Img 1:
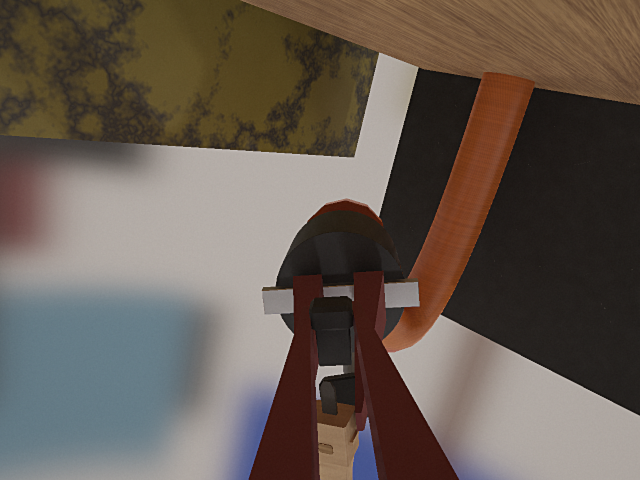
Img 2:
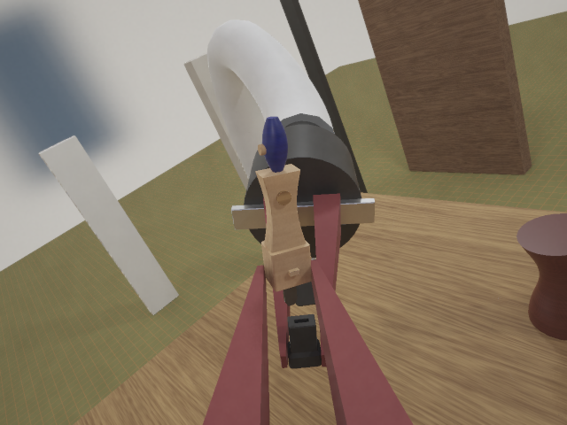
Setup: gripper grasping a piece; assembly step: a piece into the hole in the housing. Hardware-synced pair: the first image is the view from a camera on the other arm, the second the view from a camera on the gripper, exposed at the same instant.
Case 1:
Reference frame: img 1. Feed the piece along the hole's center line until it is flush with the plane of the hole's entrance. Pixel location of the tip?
(325, 365)
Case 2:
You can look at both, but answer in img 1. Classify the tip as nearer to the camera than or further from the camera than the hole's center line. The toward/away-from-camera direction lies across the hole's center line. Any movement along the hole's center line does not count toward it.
Nearer
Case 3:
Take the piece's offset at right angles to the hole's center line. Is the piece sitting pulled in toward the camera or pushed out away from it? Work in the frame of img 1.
Pulled in toward the camera, 2.7 mm.
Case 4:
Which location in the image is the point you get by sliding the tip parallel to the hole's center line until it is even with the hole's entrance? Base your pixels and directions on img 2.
(292, 316)
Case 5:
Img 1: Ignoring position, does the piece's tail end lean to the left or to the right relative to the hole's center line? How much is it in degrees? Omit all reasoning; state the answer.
0°
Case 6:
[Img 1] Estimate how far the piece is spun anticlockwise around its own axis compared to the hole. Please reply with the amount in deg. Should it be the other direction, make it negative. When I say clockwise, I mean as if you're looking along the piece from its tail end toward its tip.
19
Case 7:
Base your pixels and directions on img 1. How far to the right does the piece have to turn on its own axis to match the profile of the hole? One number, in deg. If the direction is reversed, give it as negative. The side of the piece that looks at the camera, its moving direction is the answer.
19
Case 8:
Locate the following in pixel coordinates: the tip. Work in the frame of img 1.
(327, 381)
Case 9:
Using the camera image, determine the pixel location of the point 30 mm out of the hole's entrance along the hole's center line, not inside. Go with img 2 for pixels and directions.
(296, 263)
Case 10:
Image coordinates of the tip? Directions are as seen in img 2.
(291, 304)
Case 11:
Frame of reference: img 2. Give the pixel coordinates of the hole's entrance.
(301, 320)
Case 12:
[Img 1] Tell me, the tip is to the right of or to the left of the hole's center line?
Left
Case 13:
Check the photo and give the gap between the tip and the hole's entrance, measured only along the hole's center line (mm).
6.6
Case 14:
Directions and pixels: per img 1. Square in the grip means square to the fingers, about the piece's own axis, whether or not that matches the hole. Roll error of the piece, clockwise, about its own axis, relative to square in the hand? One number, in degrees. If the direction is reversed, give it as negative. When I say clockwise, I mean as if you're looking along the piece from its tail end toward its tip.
-19
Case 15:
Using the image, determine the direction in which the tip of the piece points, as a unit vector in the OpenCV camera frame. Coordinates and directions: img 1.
[-0.09, -0.96, -0.26]
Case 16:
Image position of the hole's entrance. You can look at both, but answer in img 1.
(335, 360)
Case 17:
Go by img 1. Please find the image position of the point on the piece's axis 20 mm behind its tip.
(331, 427)
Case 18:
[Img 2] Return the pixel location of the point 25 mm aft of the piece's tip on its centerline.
(286, 255)
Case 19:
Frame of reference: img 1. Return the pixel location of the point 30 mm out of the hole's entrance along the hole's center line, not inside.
(342, 427)
